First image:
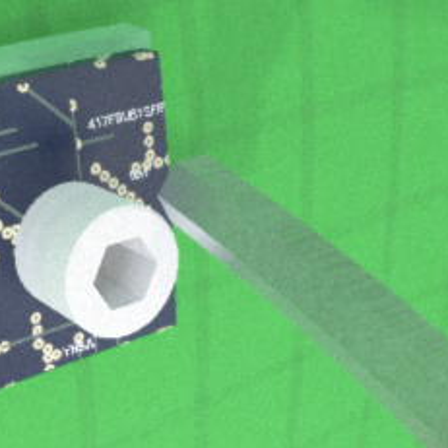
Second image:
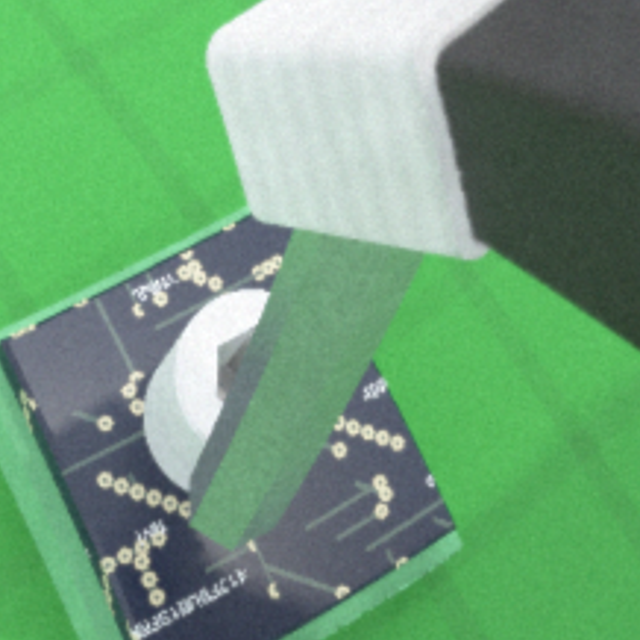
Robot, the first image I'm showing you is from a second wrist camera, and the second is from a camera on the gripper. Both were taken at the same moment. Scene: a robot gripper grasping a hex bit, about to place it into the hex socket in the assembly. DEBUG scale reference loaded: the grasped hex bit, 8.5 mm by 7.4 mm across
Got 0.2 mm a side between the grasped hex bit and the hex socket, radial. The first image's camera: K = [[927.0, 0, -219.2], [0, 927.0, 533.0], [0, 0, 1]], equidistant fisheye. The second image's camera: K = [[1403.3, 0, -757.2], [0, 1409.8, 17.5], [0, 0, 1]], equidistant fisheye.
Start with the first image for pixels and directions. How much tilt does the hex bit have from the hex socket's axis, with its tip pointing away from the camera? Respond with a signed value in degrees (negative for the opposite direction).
-5
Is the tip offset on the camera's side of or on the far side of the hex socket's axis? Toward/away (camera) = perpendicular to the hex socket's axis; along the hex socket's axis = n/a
Far side
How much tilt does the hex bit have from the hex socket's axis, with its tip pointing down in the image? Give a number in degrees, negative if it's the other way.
-11
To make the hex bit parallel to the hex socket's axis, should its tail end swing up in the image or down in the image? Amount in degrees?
11° up
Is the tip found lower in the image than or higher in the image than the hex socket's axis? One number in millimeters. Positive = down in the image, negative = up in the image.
-11.7
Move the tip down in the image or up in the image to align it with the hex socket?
Down
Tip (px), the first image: (186, 186)
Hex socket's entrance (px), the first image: (125, 273)
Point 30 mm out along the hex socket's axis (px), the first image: (322, 388)
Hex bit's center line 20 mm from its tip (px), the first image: (310, 281)
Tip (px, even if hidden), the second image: (230, 505)
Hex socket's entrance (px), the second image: (258, 374)
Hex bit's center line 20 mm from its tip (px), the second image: (297, 375)
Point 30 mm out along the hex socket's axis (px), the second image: (390, 216)
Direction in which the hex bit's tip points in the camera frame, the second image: [0.33, 0.70, 0.64]
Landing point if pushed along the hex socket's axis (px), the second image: (226, 508)
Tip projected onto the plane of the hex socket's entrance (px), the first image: (178, 183)
